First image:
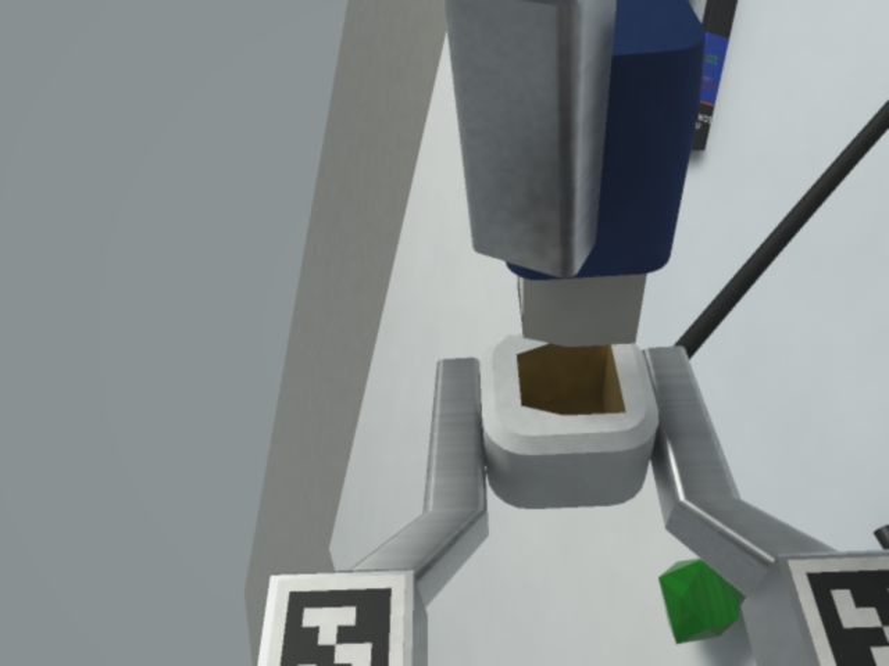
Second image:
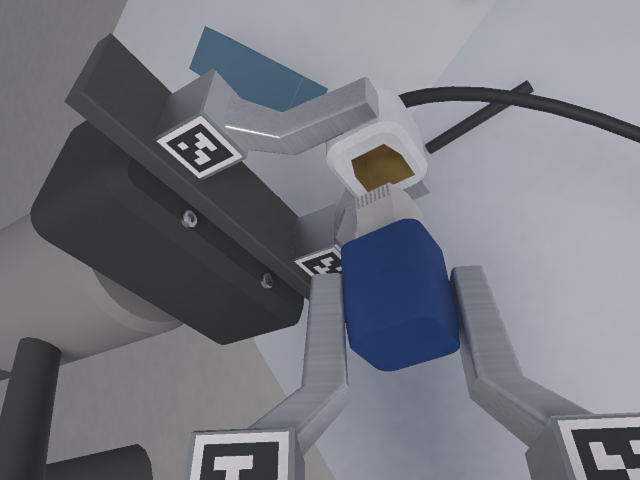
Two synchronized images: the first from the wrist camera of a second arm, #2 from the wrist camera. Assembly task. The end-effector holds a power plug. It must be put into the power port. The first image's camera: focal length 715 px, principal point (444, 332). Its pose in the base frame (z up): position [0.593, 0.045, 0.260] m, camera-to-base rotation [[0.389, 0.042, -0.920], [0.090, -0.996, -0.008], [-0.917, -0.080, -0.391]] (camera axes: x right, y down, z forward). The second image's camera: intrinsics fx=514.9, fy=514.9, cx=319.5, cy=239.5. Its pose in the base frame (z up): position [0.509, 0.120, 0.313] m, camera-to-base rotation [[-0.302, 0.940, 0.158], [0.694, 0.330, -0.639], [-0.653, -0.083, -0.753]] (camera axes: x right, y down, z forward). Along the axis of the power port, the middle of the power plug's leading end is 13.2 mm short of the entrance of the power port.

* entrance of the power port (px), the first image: (568, 376)
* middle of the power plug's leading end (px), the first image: (572, 310)
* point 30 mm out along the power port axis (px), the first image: (580, 201)
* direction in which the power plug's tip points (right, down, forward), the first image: [0.08, 0.68, 0.73]
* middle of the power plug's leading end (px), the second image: (385, 206)
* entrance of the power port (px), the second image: (380, 169)
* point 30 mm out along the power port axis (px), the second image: (392, 261)
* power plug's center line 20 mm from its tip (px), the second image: (394, 273)
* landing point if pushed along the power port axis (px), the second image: (380, 169)
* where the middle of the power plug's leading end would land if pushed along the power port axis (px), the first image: (568, 376)

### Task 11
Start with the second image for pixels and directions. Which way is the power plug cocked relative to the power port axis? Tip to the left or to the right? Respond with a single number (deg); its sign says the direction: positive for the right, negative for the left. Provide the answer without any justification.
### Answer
0

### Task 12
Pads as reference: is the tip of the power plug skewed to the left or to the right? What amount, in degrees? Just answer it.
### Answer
0°

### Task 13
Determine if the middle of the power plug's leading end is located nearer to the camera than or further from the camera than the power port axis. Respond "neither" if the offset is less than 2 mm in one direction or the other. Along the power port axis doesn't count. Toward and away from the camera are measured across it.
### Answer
neither

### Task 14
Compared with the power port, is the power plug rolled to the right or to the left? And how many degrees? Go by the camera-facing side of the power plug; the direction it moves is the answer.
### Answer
0°

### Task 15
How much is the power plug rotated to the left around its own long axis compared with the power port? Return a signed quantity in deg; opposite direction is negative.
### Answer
0
